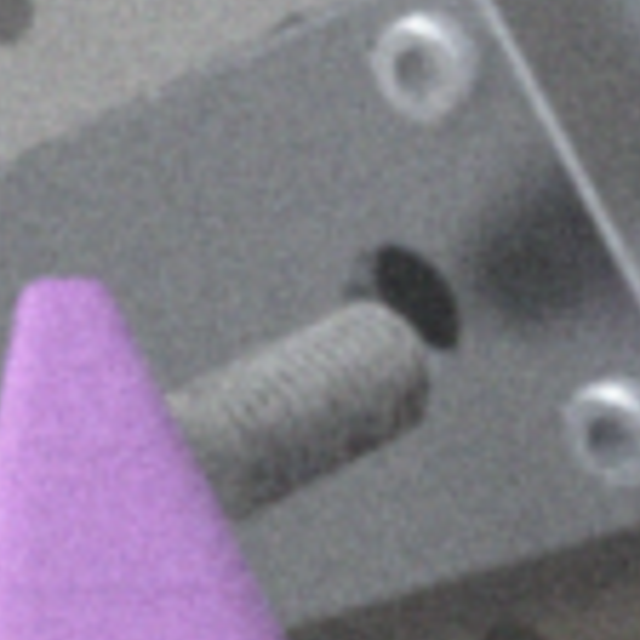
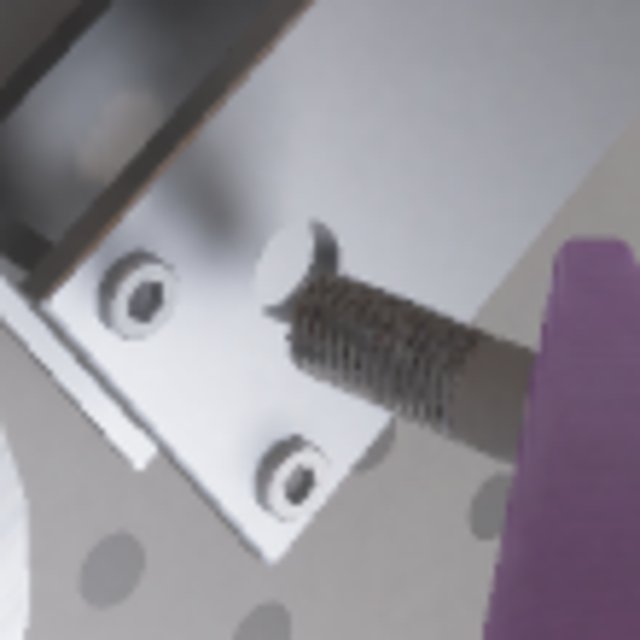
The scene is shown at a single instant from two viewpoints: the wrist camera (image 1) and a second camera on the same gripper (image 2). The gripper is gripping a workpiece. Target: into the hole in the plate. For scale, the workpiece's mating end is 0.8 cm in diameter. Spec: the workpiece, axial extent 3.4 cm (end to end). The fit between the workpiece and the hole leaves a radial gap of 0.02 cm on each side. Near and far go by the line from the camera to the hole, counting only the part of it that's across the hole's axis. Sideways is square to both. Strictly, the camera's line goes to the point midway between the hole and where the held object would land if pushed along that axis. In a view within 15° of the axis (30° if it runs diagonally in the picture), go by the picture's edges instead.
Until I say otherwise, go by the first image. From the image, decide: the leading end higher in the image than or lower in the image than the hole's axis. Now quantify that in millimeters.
2.2 mm lower

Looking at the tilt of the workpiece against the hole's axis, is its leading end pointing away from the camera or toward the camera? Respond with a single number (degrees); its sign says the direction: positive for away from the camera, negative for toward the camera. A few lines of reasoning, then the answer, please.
If it were straight, the workpiece would be seen about 40° from end-on
It's seen about 47° from end-on
Its back end leans 47 - 40 = 7° away from the camera, so its leading end points toward the camera
Answer: -7

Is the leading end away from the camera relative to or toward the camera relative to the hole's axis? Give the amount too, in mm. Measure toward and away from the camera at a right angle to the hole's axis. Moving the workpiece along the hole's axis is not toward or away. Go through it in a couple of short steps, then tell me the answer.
The first image: leading end at (384, 366), hole at (401, 308)
The second image: leading end at (321, 322), hole at (297, 271)
Let g be the gap along the axis, d the offset away from the first image's camera, and s the offset downward in the first image
s ≈ 2.2 mm
In the first image it looks 2.8 mm out along the axis: 0.63 g + 0.77 d - 0.01 s = 2.8
In the second image it looks 2.4 mm across the axis (down is positive): -0.99 d - 0.11 s = 2.4
Solving: g = 7.7 mm, d = -2.7 mm
Answer: 2.7 mm toward

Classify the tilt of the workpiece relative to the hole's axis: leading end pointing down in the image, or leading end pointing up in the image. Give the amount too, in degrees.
5° down

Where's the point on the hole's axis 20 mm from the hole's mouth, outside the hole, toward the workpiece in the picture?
(216, 430)

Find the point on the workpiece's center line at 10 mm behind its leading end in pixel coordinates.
(271, 422)

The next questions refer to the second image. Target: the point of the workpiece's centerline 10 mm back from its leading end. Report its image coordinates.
(419, 364)

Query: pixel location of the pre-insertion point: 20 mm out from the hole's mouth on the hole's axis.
(463, 366)

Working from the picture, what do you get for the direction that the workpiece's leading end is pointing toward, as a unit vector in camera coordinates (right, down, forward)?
[-0.71, -0.12, 0.70]

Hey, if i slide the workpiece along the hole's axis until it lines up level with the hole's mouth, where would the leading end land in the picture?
(261, 287)

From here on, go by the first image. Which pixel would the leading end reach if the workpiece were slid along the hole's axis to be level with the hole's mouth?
(451, 321)

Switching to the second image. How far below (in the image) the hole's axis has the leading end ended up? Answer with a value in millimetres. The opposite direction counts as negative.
+2.4

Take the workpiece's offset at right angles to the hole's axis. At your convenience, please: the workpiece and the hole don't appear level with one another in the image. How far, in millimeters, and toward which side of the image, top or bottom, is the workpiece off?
Toward the bottom, 2.4 mm
